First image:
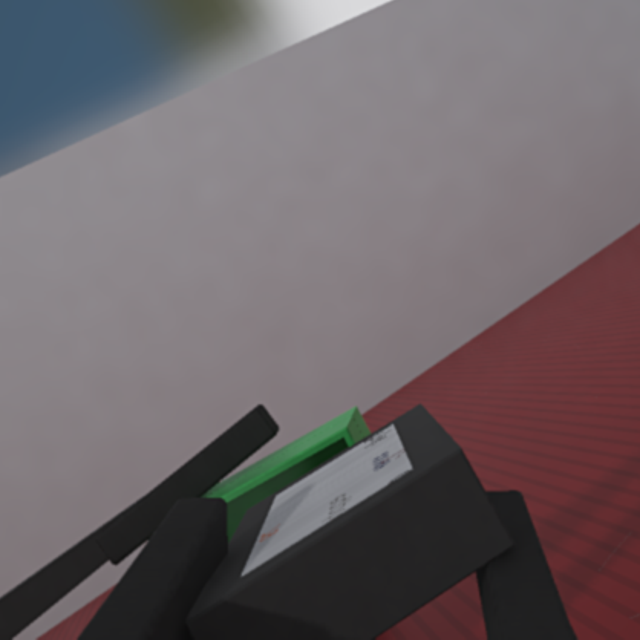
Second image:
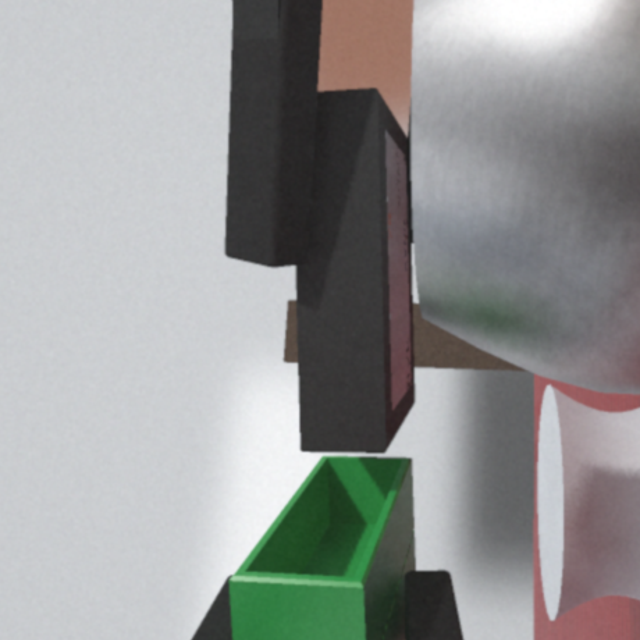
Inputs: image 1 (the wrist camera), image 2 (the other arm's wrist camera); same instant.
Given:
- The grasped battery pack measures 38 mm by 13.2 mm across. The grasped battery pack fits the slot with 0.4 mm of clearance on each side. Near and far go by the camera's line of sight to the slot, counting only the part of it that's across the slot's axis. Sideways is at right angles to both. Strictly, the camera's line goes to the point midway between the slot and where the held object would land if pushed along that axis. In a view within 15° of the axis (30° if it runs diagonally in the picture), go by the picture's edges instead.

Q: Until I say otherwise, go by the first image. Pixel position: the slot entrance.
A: [274, 517]

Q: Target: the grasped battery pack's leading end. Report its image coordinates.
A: [352, 485]

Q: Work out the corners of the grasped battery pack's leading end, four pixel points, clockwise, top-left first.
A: [247, 509], [420, 402], [454, 463], [281, 573]

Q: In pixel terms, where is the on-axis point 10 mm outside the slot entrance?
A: [264, 533]

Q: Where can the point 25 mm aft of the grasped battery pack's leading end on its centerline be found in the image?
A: [353, 519]

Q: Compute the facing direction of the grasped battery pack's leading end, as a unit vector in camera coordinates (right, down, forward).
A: [-0.07, 0.20, 0.98]

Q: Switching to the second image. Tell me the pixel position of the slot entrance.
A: [337, 505]

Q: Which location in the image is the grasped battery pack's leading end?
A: [366, 424]

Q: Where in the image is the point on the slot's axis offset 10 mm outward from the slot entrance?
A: [334, 442]

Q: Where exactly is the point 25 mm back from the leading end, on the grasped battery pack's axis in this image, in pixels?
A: [363, 284]

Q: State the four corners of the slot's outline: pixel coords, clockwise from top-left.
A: [327, 457], [402, 459], [354, 577], [244, 571]

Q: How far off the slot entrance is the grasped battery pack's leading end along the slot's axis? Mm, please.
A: 6.8 mm

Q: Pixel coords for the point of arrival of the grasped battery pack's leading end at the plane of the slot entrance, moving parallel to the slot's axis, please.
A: [367, 461]

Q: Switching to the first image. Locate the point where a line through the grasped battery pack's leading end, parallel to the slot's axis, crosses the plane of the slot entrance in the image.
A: [355, 476]

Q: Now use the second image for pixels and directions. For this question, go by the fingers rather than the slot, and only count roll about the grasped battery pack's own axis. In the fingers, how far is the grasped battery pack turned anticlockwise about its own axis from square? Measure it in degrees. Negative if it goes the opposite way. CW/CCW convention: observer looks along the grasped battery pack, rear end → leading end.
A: 29

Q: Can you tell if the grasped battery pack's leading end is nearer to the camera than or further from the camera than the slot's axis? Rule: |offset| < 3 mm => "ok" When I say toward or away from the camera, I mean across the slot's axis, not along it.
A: further

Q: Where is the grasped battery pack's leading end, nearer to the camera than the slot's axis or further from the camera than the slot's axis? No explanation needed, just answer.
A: further

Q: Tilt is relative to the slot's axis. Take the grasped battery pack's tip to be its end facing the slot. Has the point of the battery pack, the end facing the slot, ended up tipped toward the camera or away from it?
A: Toward the camera

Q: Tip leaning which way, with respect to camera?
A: Toward the camera.

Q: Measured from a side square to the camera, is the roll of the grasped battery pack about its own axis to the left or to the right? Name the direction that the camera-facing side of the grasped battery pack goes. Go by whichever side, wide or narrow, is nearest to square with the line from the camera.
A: left

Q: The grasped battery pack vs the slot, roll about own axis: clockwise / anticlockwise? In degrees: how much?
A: 1 degree anticlockwise
